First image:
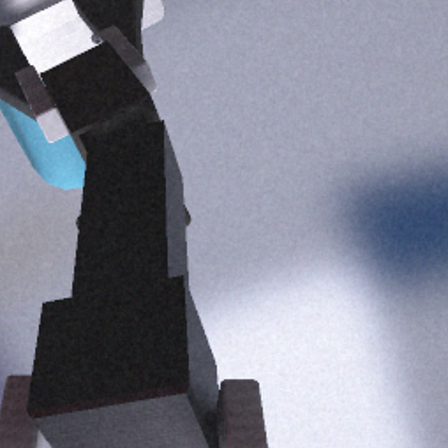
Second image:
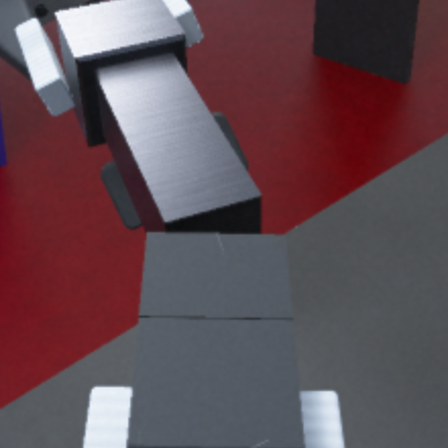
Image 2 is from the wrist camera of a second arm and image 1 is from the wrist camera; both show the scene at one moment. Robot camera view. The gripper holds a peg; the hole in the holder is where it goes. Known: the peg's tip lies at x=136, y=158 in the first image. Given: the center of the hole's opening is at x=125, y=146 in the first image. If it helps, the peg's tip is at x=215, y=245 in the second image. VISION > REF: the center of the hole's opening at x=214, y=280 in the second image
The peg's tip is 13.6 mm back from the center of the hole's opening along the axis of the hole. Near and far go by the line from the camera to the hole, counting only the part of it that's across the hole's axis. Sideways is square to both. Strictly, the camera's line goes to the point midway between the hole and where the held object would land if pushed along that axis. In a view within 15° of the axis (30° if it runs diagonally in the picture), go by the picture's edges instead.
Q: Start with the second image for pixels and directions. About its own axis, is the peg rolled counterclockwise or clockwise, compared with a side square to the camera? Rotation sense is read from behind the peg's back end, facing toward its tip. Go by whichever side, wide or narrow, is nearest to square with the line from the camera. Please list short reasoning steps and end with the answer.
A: Across its tip, its midline runs from x=168, y=258 to x=261, y=231
Square to the camera, that would run from x=171, y=268 to x=259, y=221
So it's rolled about 17° counterclockwise
Answer: counterclockwise

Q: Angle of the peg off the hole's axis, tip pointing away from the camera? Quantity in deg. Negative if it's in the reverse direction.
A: 0

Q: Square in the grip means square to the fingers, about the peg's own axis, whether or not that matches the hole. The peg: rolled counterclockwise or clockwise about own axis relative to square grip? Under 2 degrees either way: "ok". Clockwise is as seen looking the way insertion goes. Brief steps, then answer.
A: Across its tip, its midline runs from x=168, y=258 to x=261, y=231
Square in the fingers, that would run from x=171, y=269 to x=259, y=221
So it's rolled about 18° counterclockwise
Answer: counterclockwise

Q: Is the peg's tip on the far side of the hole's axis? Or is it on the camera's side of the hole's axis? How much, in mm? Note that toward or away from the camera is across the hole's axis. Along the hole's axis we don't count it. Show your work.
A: Tip at x=215, y=245, hole at x=214, y=280
Gap along the axis ≈ 13.6 mm
Pushed straight in, it lands at x=215, y=297
Its miss has a component of 16.9 px away from the camera
Scale that way ≈ 3.63 px/mm
Offset = 16.9 / 3.63 = 4.7 mm
Answer: far side, 4.7 mm

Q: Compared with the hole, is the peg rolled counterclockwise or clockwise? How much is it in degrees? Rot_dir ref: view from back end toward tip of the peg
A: clockwise, 3 degrees
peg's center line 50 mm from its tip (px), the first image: x=133, y=304
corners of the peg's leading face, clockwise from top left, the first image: x=88, y=137, x=163, y=119, x=182, y=178, x=112, y=193
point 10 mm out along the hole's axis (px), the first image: x=137, y=164
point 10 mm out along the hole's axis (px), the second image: x=214, y=241
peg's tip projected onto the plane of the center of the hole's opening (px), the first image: x=121, y=134

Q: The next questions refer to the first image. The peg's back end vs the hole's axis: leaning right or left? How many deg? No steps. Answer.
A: left, 20 degrees
